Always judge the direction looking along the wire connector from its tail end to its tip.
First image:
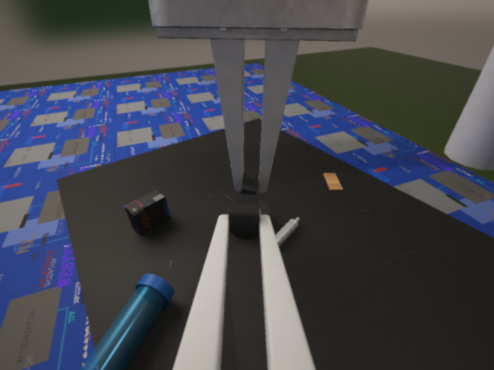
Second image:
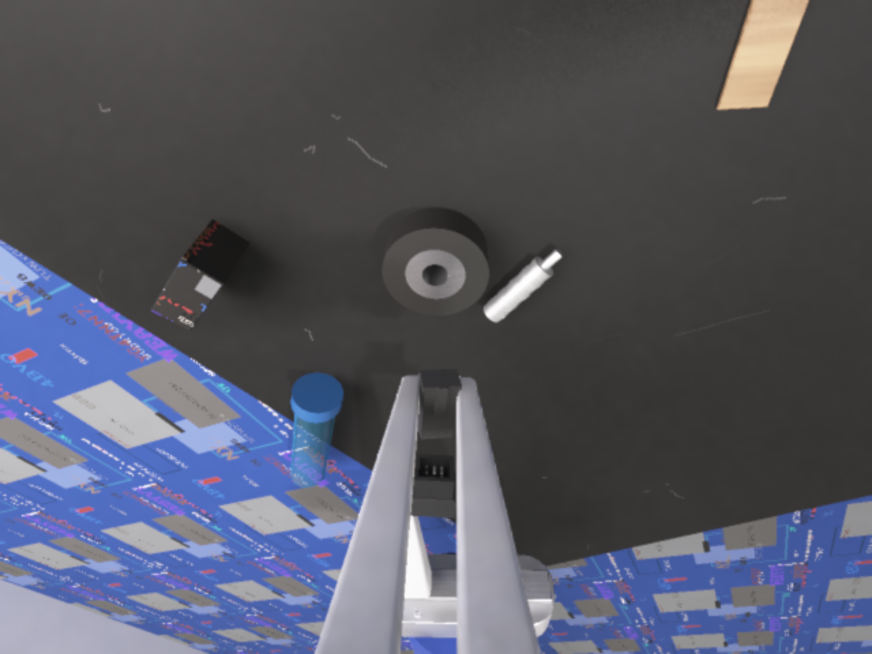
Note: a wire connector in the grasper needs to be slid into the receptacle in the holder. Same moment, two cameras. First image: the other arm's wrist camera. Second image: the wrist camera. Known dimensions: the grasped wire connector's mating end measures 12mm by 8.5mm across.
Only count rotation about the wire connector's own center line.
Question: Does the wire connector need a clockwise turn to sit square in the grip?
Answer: Yes
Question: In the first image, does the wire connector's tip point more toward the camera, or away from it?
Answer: Toward
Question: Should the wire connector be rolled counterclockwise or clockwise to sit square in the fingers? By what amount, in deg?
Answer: Clockwise, 11°
